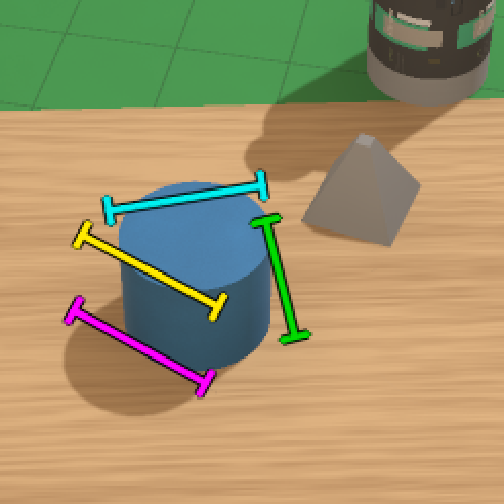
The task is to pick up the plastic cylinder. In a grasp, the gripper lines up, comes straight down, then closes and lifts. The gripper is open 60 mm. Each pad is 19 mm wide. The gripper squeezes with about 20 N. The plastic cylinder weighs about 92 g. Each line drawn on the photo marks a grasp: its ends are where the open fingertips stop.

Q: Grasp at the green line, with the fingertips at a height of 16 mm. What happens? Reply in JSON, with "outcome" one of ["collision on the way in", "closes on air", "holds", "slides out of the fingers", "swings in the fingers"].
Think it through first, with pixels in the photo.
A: Open fingertips: [265, 220] and [295, 337]
Way in: clear.
The fingers overlap it by 27 mm from their tips.
They meet a corner or a slope.
That's too steep for friction to hold.
Answer: {"outcome": "slides out of the fingers"}
